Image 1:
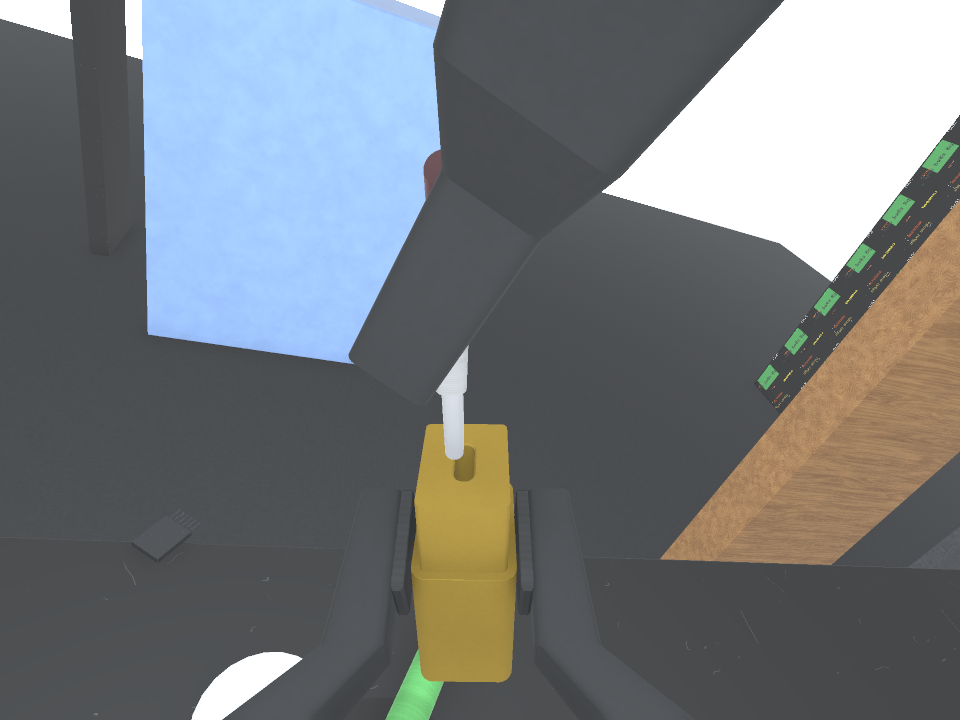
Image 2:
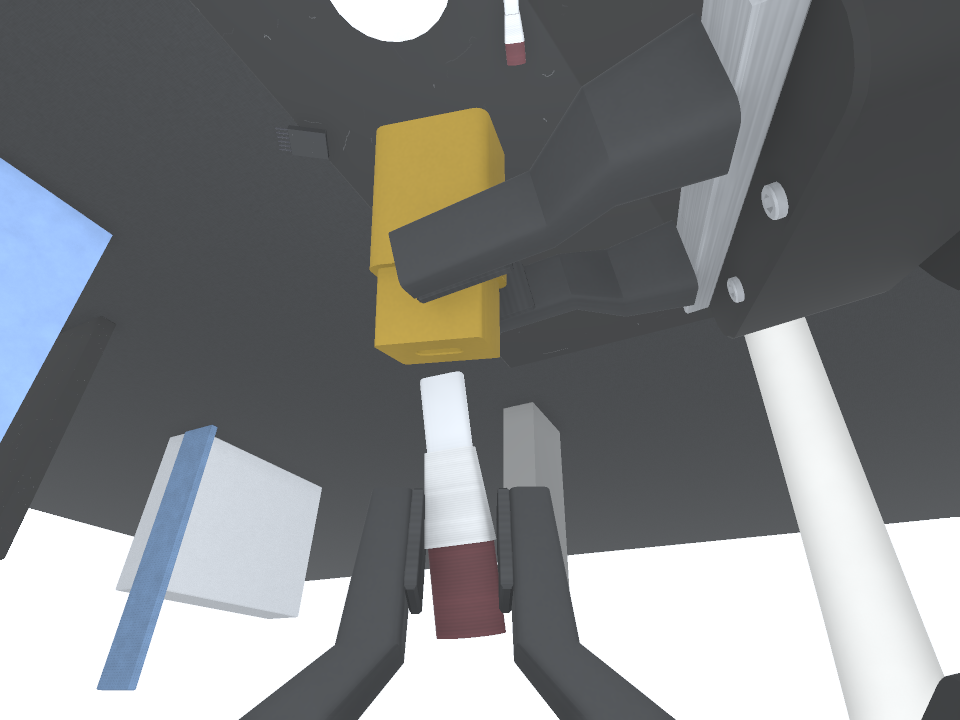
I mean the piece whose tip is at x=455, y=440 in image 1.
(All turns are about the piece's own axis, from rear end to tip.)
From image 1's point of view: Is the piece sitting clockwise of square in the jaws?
no
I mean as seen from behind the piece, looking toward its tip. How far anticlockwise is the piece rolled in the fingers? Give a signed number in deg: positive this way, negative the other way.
17
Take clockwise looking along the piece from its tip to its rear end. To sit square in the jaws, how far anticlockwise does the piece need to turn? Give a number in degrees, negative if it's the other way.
17
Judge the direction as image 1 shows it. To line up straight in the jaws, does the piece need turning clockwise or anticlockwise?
clockwise
